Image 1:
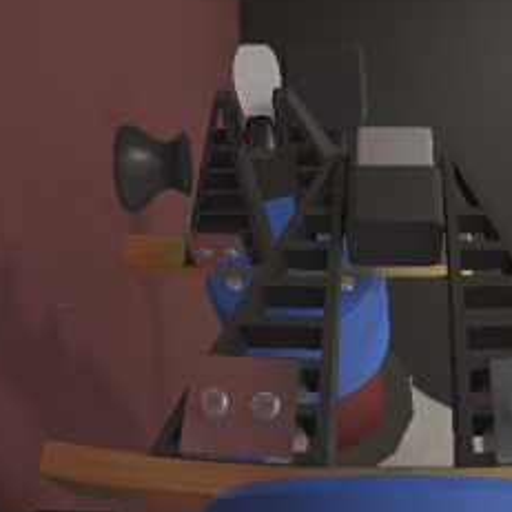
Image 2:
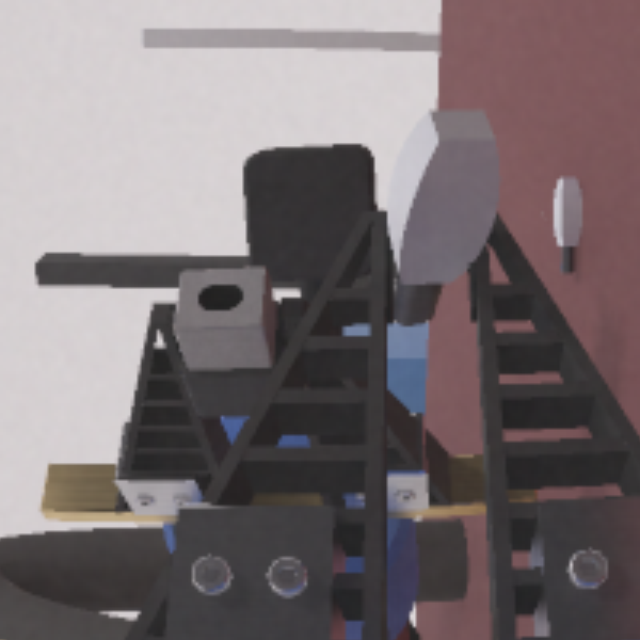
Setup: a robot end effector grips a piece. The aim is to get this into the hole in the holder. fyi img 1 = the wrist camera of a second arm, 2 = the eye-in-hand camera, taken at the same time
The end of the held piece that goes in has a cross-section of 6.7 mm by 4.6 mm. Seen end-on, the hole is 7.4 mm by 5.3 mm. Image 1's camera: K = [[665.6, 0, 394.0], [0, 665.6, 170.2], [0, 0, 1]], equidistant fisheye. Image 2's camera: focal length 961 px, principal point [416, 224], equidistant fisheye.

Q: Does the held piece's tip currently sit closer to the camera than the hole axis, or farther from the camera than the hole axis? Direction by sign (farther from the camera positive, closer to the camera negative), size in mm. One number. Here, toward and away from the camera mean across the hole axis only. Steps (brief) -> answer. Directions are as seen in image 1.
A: Leading end at [261, 154], hole at [394, 147]
Gap along the axis ≈ 7.7 mm
Pushed straight in, it lands at [257, 180]
Its miss has a component of 45.1 px farther from the camera
Scale that way ≈ 3.02 px/mm
Offset = 45.1 / 3.02 = 14.9 mm
Final answer: +14.9

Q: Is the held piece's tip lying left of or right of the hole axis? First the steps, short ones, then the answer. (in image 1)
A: Leading end at [261, 154], hole at [394, 147]
Gap along the axis ≈ 7.7 mm
Pushed straight in, it lands at [257, 180]
Its miss has a component of 133.7 px left
Scale that way ≈ 4.7 px/mm
Offset = 133.7 / 4.7 = 28.4 mm
Final answer: left

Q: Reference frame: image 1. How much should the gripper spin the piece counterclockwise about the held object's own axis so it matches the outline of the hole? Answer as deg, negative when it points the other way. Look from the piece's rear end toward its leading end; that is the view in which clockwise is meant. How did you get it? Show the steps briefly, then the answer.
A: Across its leading end, its midline runs from [249, 154] to [274, 153]
Matched to the hole, that would run from [249, 156] to [274, 152]
So it's rolled about 10° counterclockwise
Final answer: -10

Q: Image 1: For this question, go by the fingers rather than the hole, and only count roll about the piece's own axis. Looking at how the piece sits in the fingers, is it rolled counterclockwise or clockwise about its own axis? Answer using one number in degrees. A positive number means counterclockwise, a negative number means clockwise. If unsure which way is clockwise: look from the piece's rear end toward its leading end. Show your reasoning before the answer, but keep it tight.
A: Across its leading end, its midline runs from [249, 154] to [274, 153]
Square in the fingers, that would run from [249, 156] to [274, 151]
So it's rolled about 12° counterclockwise
Final answer: +12
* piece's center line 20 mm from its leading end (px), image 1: [256, 94]
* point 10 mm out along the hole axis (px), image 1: [394, 112]
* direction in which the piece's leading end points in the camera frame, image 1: [0.20, 0.76, -0.62]
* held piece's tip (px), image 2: [410, 314]
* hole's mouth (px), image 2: [220, 297]
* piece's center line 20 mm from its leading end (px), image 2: [436, 219]
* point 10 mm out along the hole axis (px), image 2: [208, 256]
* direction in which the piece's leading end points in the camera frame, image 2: [-0.17, 0.68, 0.72]
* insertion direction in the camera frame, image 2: [0.03, 0.68, 0.73]
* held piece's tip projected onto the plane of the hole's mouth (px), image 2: [412, 345]
